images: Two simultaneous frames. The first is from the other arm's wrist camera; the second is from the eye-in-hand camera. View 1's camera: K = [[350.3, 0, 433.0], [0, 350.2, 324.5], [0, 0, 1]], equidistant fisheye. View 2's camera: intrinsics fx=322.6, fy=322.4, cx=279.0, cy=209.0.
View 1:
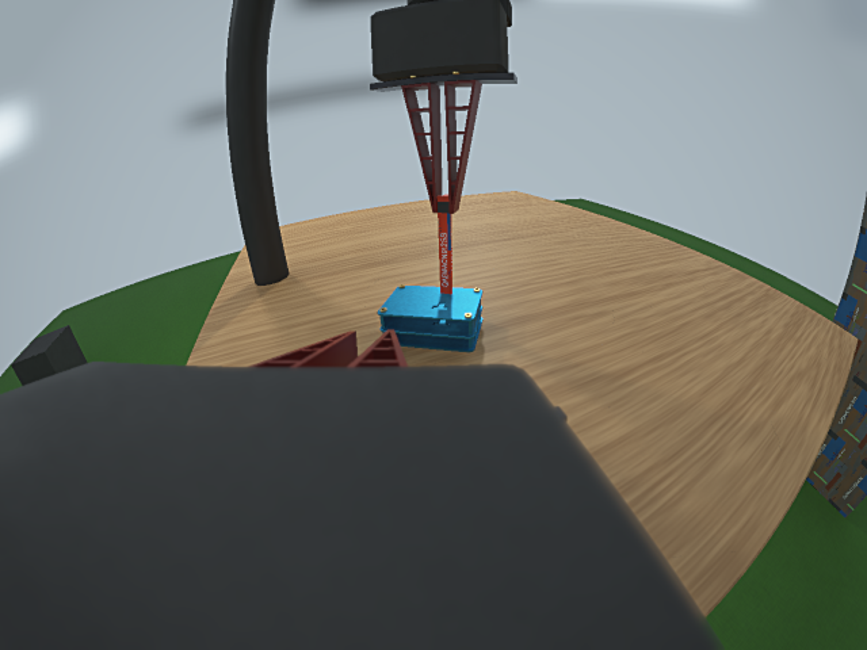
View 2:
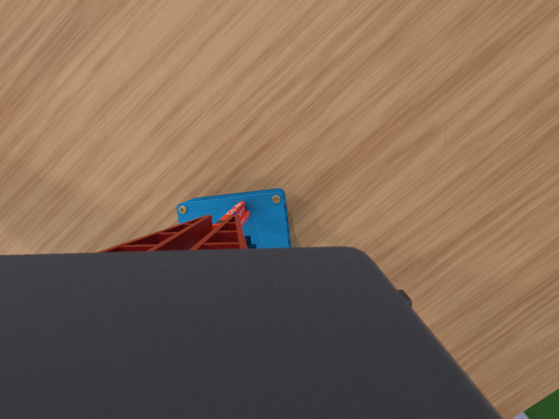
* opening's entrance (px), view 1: (440,305)
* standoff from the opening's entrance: 0.3 mm
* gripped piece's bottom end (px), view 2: (242,208)
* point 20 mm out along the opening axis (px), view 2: (243,251)
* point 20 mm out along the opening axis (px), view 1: (439,284)
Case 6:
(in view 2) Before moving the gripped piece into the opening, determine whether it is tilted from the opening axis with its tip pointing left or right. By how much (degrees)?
2° left
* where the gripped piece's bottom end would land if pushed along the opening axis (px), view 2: (242,208)
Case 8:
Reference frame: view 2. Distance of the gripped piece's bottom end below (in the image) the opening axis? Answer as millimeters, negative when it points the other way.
-28.5
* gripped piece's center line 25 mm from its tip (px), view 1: (447,266)
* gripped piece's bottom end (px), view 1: (447,291)
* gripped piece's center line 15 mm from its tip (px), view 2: (239,211)
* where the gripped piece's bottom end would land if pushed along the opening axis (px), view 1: (447,291)
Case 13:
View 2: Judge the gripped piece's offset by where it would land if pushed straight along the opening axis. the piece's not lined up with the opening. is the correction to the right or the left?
to the right
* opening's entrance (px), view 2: (247,243)
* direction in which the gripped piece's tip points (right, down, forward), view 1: [0.04, 0.86, 0.51]
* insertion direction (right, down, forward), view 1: [0.06, 0.86, 0.50]
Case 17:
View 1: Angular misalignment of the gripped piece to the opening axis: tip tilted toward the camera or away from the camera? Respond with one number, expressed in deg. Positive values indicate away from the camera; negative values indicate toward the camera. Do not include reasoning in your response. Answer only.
+1
